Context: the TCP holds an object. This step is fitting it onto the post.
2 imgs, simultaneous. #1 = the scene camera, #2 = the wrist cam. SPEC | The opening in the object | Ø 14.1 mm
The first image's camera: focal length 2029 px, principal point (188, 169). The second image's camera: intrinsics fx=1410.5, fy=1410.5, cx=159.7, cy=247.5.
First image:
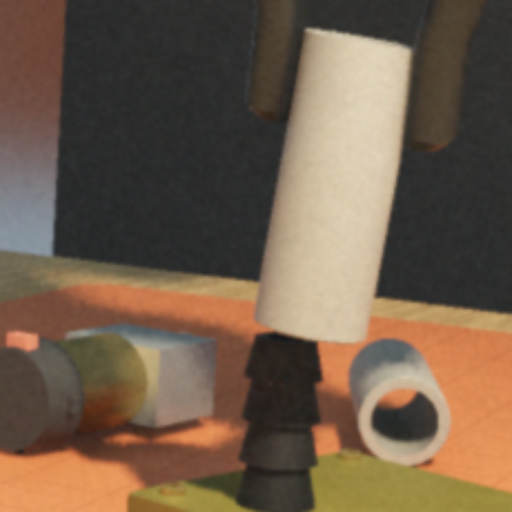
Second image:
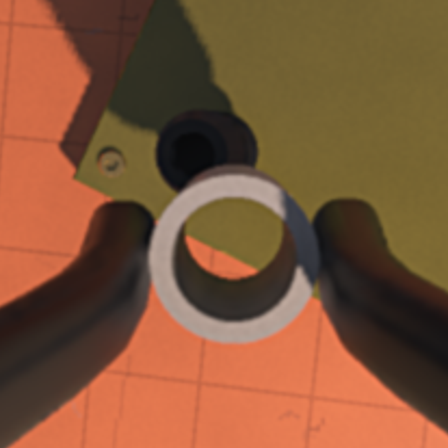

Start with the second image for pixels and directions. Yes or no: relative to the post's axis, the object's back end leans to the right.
yes
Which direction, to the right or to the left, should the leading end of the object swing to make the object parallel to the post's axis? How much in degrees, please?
6.8 deg right
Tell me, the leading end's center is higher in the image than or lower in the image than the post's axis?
lower
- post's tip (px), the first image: (286, 337)
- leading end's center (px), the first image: (309, 329)
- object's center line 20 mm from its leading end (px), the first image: (331, 209)
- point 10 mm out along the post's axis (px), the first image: (289, 278)
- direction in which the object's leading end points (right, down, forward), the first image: [-0.17, 0.98, 0.12]
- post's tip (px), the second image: (192, 154)
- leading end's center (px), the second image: (233, 229)
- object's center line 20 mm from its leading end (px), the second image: (233, 240)
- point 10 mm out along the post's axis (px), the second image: (181, 156)
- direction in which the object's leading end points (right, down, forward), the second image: [0.05, -0.08, 1.00]
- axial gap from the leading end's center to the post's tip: 4 mm
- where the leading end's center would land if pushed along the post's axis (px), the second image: (236, 227)
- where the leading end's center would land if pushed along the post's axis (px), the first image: (307, 350)
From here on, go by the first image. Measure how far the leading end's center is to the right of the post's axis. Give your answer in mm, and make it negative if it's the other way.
+4
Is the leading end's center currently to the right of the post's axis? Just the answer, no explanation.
yes
